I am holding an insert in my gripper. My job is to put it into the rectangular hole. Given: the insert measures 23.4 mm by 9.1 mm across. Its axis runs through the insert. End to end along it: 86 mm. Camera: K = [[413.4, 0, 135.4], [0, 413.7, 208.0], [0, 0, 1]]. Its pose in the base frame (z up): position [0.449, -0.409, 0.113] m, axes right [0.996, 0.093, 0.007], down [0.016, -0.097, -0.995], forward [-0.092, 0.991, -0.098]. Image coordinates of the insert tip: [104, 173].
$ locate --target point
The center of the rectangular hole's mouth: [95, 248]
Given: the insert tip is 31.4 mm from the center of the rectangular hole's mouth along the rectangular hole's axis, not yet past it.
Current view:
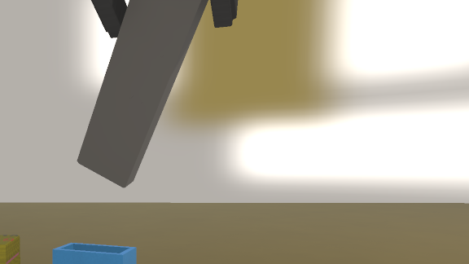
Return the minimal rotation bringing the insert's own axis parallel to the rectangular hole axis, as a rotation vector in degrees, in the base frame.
[-22, -23, 0]
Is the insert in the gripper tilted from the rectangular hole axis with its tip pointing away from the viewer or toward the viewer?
away
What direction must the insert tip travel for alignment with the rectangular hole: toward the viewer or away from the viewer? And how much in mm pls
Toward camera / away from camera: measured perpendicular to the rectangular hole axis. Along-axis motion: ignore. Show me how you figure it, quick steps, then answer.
Tip at [104, 173], rectangular hole at [95, 248]
Gap along the axis ≈ 31.4 mm
Pushed straight in, it lands at [104, 247]
Its miss has a component of 1.2 px away from the viewer
Scale that way ≈ 0.45 px/mm
Offset = 1.2 / 0.45 = 2.7 mm
Final answer: toward, 2.7 mm
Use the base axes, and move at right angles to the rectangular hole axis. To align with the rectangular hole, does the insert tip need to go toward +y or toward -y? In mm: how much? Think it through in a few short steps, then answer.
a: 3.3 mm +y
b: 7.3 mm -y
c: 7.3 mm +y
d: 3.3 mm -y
Move to the right ≈ -4.0 mm, along [0.98, 0.18, 0.00]
Move away from the viewer ≈ -2.6 mm, along [-0.18, 0.98, 0.00]
y: -4.0 × 0.18 + -2.6 × 0.98 = -3.3 mm
Final answer: d
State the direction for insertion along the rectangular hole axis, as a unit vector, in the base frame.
[0.00, 0.00, -1.00]
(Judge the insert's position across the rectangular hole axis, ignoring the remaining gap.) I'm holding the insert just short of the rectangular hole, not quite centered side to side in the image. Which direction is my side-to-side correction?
Leftward.
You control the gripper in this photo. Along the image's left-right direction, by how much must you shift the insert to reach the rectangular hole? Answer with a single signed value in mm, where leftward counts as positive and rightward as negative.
+4.0 mm
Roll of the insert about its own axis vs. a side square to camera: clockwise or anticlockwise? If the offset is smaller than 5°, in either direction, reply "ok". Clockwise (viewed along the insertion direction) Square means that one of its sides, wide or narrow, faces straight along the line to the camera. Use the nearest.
clockwise
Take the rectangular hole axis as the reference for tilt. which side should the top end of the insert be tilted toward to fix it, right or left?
left
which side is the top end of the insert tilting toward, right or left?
right
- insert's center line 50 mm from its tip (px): [147, 56]
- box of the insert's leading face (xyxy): [79, 159, 129, 187]
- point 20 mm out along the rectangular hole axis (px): [94, 200]
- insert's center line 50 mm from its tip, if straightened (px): [104, 50]
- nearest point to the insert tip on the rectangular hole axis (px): [94, 173]
